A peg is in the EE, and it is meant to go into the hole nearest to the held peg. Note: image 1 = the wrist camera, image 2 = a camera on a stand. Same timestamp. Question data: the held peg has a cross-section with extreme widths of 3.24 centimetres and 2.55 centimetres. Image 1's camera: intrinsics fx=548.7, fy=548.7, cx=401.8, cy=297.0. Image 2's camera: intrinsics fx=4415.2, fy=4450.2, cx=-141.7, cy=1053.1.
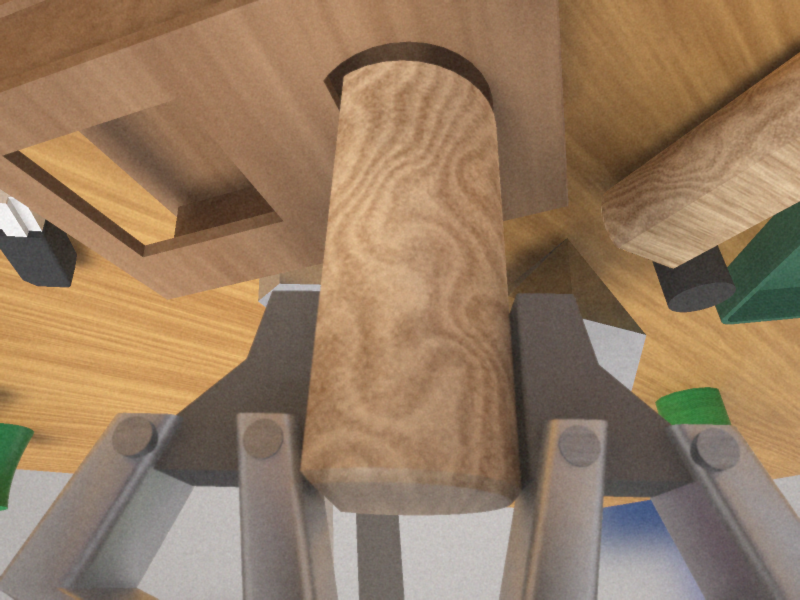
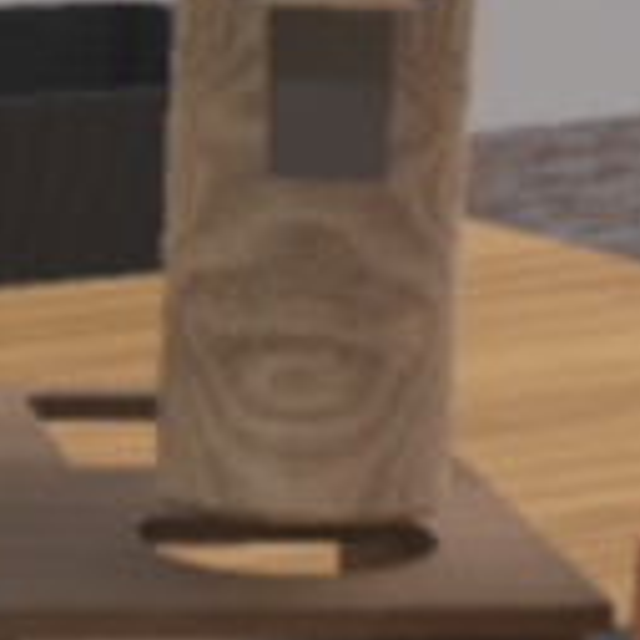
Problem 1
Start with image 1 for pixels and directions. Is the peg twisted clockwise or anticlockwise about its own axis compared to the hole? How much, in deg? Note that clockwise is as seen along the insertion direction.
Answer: Clockwise, 15°
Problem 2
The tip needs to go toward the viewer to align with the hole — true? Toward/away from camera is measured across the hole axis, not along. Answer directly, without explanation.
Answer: No
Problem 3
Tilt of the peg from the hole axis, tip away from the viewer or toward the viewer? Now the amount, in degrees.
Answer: 0°
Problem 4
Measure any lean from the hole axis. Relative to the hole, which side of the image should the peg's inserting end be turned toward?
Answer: Left
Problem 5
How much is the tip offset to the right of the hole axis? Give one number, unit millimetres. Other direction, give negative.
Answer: 0
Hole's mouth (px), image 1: (402, 122)
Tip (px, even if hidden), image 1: (404, 132)
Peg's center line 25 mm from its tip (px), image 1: (400, 250)
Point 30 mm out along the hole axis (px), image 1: (417, 259)
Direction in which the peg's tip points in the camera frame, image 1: [0.03, -0.89, 0.46]
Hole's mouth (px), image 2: (288, 535)
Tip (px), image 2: (299, 504)
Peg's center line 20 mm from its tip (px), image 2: (308, 322)
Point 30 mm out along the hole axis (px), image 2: (303, 266)
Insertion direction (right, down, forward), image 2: [-0.02, 0.93, 0.36]
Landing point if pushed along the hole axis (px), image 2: (297, 536)
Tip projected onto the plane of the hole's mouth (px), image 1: (402, 117)
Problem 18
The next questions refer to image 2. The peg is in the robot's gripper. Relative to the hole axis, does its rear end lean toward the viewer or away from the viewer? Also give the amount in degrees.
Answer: Away, 6°
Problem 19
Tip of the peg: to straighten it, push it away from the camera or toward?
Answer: Away
